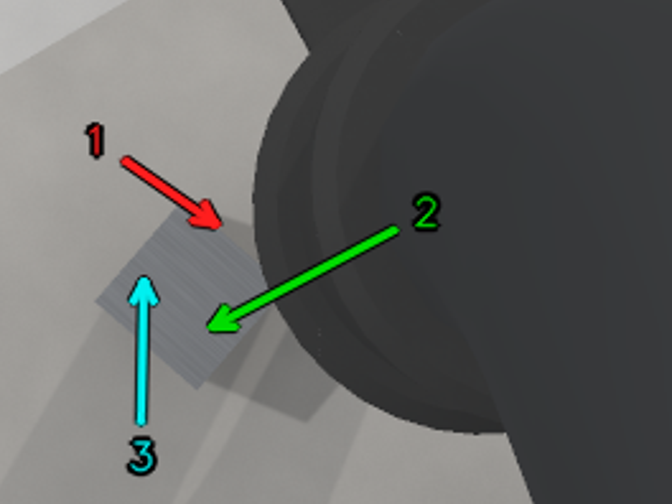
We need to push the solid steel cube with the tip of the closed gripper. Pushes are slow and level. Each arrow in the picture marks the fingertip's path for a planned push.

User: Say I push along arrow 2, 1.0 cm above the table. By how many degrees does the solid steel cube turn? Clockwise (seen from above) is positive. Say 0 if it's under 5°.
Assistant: 36
